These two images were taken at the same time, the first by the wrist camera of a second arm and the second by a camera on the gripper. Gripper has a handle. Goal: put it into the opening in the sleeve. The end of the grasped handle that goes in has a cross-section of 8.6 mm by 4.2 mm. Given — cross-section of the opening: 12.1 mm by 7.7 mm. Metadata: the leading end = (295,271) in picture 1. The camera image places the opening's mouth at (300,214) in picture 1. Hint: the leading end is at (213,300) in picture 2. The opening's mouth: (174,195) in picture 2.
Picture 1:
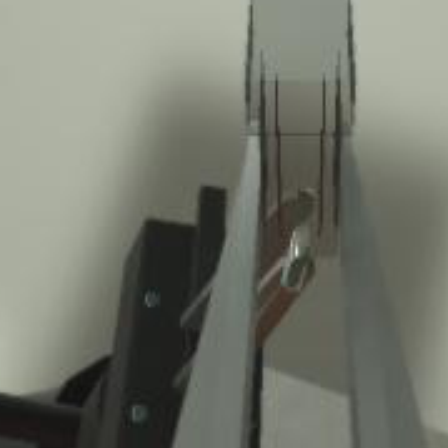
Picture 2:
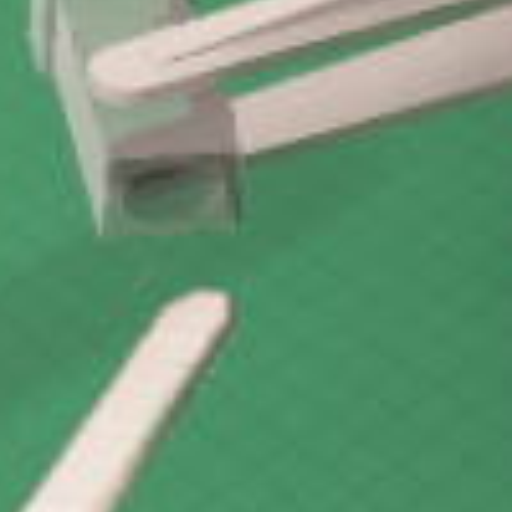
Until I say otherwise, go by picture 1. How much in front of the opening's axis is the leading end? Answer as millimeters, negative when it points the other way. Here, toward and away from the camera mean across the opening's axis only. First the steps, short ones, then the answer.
Picture 1: leading end at (295,271), opening at (300,214)
Picture 2: leading end at (213,300), opening at (174,195)
Let g be the gap along the axis, d the offset away from picture 1's camera, and s the offset to the right in picture 1
s ≈ -1.0 mm
In picture 1 it looks 10.2 mm out along the axis: 0.52 g - 0.85 d = 10.2
In picture 2 it looks 0.1 mm across the axis (right is positive): -0.94 d - 0.34 s = 0.1
Solving: g = 20.0 mm, d = 0.3 mm
Answer: -0.3

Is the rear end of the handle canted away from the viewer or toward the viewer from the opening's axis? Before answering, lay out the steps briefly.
Leading end at (295,271)
10 mm back along its center line: (296,264)
If it were straight, that would be at (295,298)
The difference has a component of 28.5 px away from the viewer
At about 4.85 px/mm, that's 28.5 / 4.85 = 5.9 mm
Its rear end leans asin(5.9 / 10) = 36° that way, so its leading end points toward the viewer
Answer: Away

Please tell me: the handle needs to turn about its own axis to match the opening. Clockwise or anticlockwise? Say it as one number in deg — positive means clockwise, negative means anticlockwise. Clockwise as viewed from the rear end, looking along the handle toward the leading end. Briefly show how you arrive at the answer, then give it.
Across its leading end, its midline runs from (288,269) to (301,273)
Matched to the opening, that would run from (288,271) to (301,271)
So it's rolled about 17° anticlockwise
Answer: 17

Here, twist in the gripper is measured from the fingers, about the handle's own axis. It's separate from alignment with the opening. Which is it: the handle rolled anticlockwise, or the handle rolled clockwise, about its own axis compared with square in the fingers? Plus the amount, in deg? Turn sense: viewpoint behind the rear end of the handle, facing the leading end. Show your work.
Across its leading end, its midline runs from (288,269) to (301,273)
Square in the fingers, that would run from (288,271) to (301,271)
So it's rolled about 17° anticlockwise
Answer: 17 deg anticlockwise
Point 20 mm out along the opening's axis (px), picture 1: (300,273)
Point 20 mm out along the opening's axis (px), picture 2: (214,308)
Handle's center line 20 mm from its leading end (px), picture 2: (133,418)
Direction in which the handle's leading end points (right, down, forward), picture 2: [0.49, -0.52, 0.70]
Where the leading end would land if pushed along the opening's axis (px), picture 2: (173,188)
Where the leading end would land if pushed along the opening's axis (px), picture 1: (294,213)

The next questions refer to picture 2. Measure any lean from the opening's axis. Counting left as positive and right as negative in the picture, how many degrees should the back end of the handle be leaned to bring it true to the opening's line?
-34°

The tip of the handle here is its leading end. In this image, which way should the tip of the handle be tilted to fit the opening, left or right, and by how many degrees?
Left, 34 degrees

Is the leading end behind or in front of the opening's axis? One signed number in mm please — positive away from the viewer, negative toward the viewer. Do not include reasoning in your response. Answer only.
-1.0

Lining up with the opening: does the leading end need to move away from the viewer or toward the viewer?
Away
